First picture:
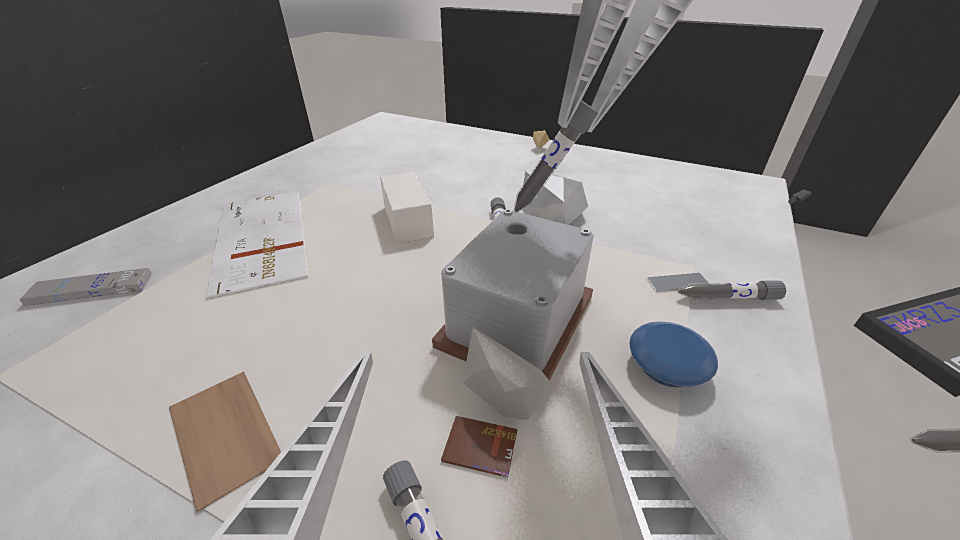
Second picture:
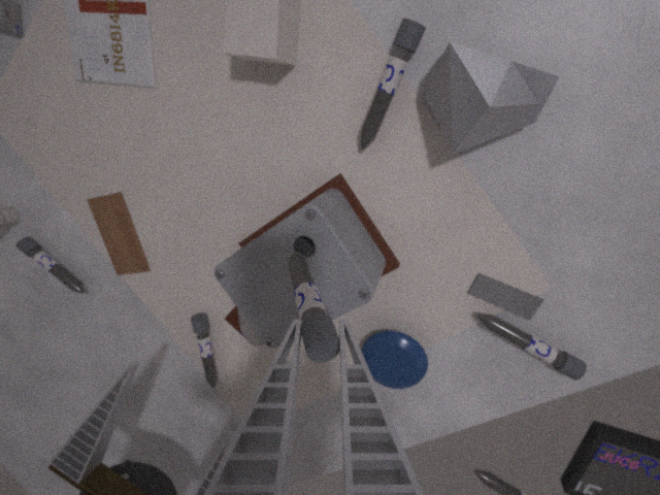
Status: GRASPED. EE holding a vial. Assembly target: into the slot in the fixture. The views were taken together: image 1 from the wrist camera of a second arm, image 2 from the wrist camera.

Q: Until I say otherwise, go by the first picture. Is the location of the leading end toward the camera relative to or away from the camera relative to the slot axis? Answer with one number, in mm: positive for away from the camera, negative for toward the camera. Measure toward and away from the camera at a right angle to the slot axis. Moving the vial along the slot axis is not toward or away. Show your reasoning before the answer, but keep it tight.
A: The first picture: leading end at (515, 211), slot at (516, 228)
The second picture: leading end at (293, 252), slot at (303, 247)
Let g be the gap along the axis, d the offset away from the first picture's camera, and s the offset to the right in the first picture
s ≈ -1.7 mm
In the first picture it looks 9.9 mm out along the axis: 0.86 g + 0.52 d = 9.9
In the second picture it looks 5.6 mm out along the axis: 0.47 g - 0.86 d - 0.18 s = 5.6
Solving: g = 11.5 mm, d = 0.1 mm
=> 0.1
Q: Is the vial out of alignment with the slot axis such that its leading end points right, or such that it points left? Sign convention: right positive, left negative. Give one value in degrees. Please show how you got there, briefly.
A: Leading end at (515, 211)
50 mm back along its center line: (565, 139)
If it were straight, that would be at (519, 128)
The difference has a component of 47.5 px right
At about 1.88 px/mm, that's 47.5 / 1.88 = 25.3 mm
Its back end leans asin(25.3 / 50) = 30° that way, so its leading end points left
=> -30
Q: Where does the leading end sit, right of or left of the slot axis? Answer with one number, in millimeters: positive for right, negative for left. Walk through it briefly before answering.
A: Leading end at (515, 211), slot at (516, 228)
Gap along the axis ≈ 11.5 mm
Pushed straight in, it lands at (514, 228)
Its miss has a component of 2.7 px left
Scale that way ≈ 1.63 px/mm
Offset = 2.7 / 1.63 = 1.7 mm
=> -1.7
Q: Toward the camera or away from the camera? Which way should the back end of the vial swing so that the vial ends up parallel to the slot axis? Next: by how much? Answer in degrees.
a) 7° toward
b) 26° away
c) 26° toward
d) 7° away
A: a
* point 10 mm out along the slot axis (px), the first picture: (517, 214)
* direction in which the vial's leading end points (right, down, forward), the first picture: [-0.52, 0.72, 0.46]
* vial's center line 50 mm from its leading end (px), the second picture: (312, 314)
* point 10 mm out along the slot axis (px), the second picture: (297, 254)
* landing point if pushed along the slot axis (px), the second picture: (301, 245)
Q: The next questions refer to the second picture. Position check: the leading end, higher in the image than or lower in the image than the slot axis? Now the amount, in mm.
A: higher, 1.0 mm
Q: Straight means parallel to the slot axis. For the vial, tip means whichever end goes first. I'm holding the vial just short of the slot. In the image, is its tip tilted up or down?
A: Up
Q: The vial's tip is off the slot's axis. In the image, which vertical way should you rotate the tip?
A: Down
